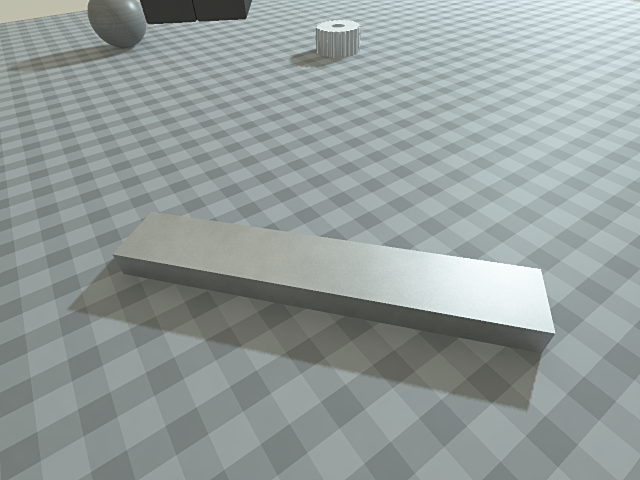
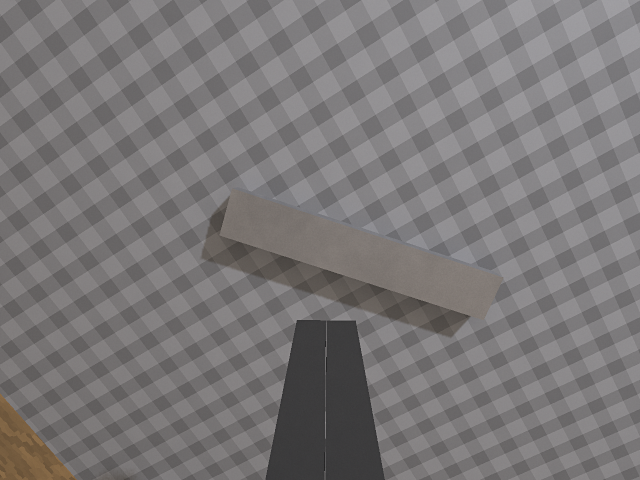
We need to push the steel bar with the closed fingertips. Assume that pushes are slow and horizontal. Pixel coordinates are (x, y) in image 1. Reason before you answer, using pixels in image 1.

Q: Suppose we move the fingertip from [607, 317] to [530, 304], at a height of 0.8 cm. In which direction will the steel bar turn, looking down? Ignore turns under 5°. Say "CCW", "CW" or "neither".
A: Center of mass: [317, 271]
The line of the push goes through the center of mass.
That leaves almost no lever to turn it.
Answer: neither
